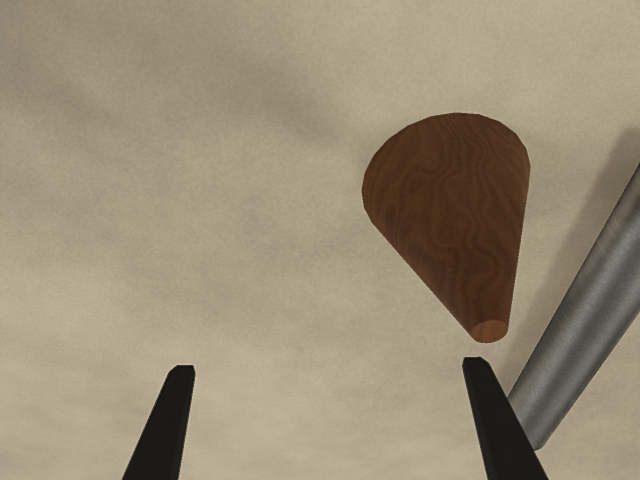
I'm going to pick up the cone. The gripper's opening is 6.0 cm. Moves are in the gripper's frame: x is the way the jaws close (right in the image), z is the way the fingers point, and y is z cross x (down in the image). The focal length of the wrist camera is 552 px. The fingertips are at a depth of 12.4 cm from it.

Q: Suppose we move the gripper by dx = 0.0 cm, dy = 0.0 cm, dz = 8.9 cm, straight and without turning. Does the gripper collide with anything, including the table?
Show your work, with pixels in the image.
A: Path of the gripper's tip: [328, 365] to [321, 149]
Height above the table: 6.7 cm to -2.2 cm
After 1.0 cm, a finger hits the cone at [471, 332].
Answer: Yes.

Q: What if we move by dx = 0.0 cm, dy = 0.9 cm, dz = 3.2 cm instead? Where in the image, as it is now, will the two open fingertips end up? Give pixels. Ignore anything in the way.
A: [218, 292] and [434, 286]
